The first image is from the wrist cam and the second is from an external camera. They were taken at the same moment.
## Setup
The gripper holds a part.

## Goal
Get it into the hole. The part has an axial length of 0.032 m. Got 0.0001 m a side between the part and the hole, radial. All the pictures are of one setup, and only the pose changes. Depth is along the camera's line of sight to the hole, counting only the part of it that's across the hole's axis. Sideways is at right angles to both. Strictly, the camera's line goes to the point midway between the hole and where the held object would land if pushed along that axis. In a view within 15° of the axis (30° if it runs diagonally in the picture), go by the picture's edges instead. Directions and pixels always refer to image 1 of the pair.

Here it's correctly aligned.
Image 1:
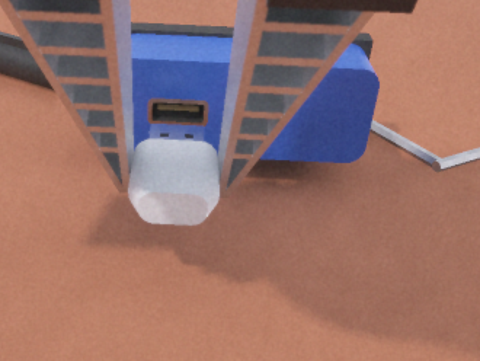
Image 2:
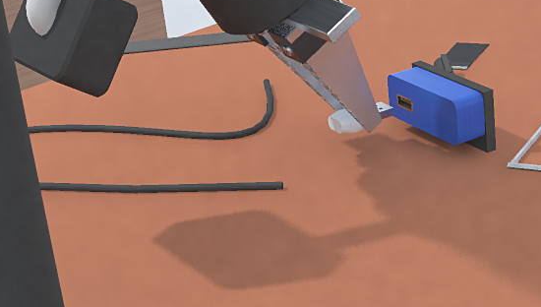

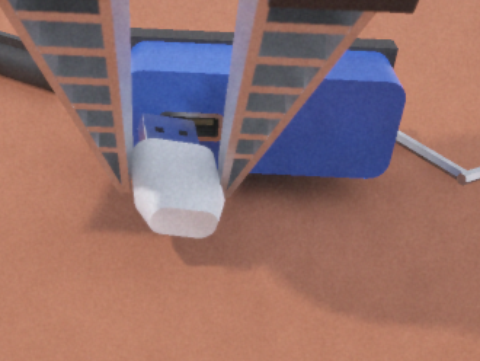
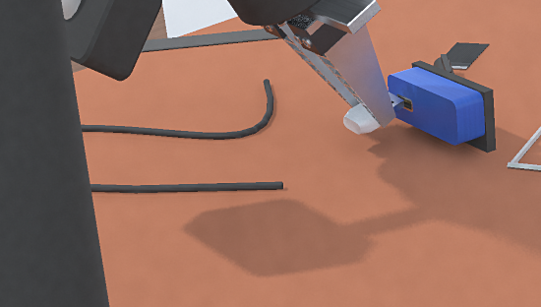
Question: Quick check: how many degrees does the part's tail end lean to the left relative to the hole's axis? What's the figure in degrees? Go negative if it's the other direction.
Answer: -8
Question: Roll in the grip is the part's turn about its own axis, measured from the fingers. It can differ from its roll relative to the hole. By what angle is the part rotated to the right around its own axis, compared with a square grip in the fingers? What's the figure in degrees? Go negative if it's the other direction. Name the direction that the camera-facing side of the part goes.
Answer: 13
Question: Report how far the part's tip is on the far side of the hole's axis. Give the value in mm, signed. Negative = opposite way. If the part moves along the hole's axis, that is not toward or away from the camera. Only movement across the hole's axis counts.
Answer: -0.9
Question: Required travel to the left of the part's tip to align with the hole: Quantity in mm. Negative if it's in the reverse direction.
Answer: -5.6
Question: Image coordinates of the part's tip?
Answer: (165, 124)

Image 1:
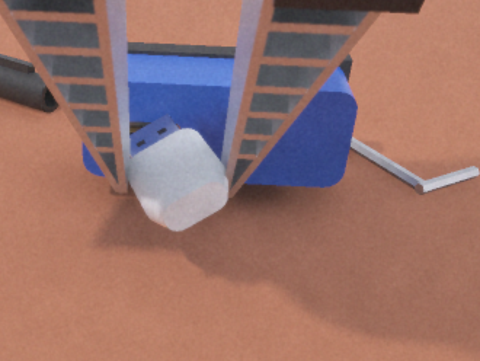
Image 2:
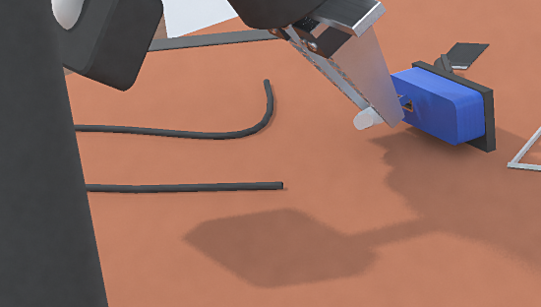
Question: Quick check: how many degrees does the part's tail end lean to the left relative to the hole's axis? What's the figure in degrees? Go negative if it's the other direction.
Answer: -19
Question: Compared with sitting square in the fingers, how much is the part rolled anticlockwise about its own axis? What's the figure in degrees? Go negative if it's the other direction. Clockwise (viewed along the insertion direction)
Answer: 27
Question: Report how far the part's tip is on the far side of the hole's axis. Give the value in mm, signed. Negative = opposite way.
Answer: -1.7
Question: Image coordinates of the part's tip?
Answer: (148, 134)

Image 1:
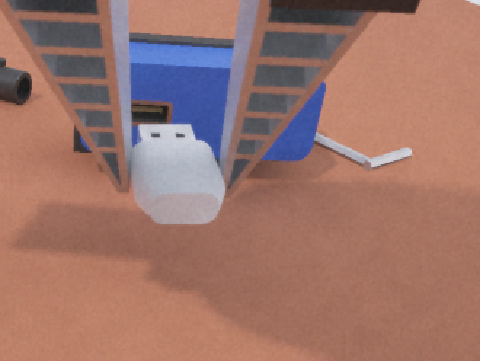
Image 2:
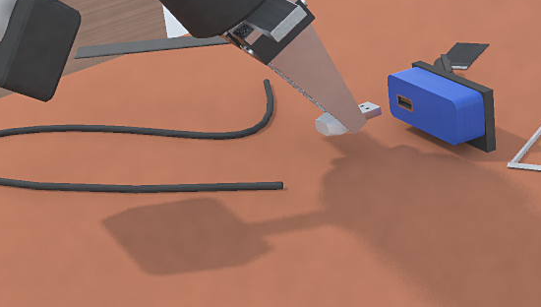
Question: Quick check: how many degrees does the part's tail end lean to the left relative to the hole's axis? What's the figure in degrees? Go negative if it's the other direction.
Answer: 1
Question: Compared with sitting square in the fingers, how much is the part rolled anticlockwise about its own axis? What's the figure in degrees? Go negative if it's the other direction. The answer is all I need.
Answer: -2
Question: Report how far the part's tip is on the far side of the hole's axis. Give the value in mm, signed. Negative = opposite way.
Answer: -2.4
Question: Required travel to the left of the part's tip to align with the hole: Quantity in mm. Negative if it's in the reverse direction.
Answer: 3.3
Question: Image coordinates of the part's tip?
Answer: (163, 133)

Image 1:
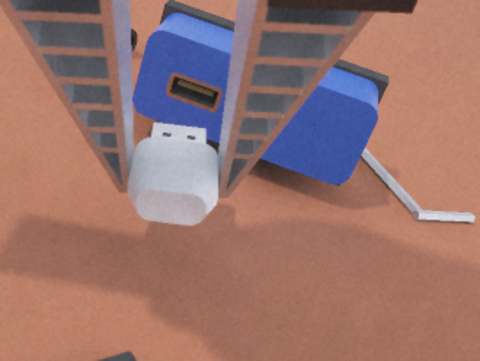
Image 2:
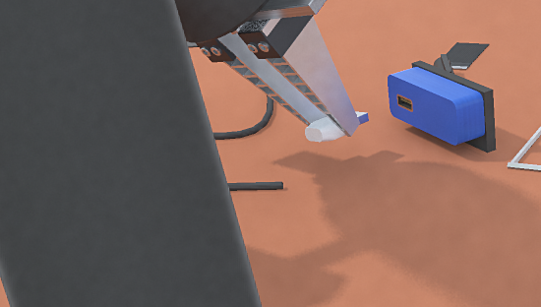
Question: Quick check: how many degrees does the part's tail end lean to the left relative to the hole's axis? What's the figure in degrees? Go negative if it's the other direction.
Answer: -10
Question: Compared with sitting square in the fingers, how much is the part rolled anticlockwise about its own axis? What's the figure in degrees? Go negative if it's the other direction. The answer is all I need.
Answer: -4
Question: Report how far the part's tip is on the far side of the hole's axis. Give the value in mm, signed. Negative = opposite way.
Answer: -2.1
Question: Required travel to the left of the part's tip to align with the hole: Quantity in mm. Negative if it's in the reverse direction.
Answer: 2.1
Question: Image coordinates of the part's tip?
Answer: (179, 134)

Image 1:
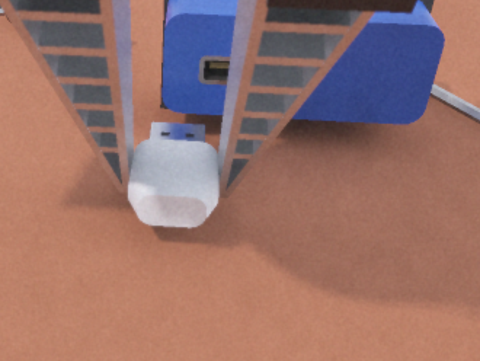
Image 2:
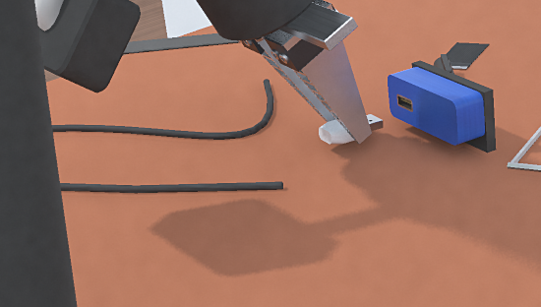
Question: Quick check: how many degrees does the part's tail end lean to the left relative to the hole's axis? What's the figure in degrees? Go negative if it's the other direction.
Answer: 0
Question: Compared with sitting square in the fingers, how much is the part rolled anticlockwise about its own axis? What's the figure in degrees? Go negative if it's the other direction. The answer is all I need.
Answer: 0
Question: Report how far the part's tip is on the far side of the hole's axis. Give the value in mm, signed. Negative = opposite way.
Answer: 9.3
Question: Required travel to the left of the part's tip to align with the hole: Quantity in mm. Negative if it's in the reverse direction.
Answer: -11.8
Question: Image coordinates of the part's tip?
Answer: (178, 131)
